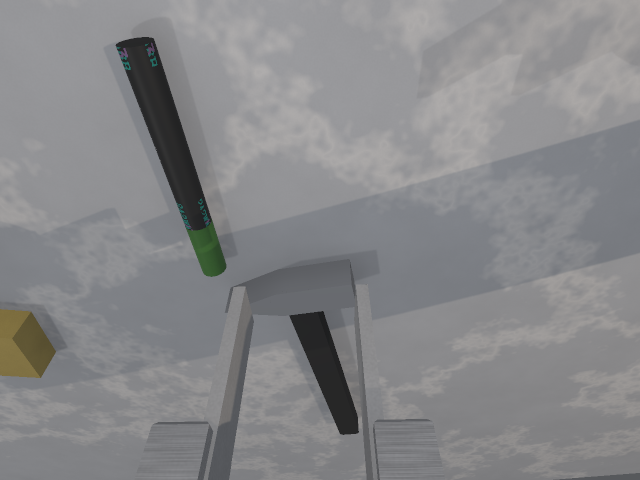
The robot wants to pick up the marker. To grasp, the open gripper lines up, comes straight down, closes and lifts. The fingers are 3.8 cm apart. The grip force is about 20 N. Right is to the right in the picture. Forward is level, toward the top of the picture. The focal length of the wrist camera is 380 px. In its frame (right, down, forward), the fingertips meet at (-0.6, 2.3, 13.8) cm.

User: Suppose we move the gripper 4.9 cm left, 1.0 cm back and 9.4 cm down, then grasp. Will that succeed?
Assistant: No

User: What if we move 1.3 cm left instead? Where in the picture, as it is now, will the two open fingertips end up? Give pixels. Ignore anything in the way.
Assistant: (213, 304) and (318, 302)

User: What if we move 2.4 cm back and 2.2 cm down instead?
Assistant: (264, 299) and (349, 297)

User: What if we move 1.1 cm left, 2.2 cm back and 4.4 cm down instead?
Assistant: (245, 261) and (323, 259)

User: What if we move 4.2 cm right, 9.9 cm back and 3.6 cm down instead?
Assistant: (347, 360) and (410, 359)
